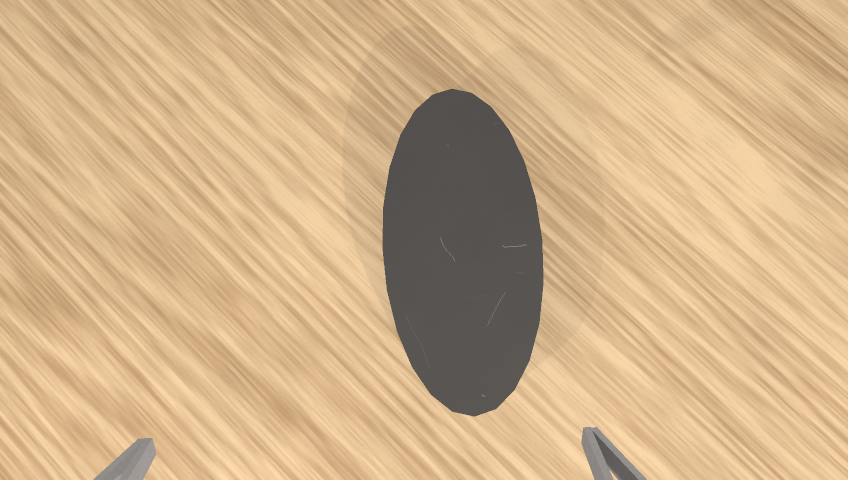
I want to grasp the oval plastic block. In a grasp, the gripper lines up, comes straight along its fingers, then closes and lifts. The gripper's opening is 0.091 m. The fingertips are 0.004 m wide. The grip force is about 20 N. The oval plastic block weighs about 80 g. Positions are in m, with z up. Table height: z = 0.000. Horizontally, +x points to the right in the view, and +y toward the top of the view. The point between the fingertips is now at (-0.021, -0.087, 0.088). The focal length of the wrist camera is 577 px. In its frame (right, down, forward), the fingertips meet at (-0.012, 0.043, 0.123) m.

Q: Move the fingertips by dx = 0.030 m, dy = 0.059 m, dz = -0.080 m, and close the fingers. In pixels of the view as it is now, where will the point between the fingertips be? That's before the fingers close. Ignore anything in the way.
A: (469, 243)

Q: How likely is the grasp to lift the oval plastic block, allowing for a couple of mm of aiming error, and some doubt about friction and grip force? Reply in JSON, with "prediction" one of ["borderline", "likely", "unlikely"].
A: {"prediction": "likely"}

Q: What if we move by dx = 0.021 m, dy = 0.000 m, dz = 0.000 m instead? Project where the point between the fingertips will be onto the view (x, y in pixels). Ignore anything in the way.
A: (466, 440)

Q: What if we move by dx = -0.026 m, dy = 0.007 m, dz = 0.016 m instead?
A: (224, 413)

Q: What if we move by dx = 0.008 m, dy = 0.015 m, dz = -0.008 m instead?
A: (409, 369)

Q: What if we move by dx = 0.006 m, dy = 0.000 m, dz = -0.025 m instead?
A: (401, 426)
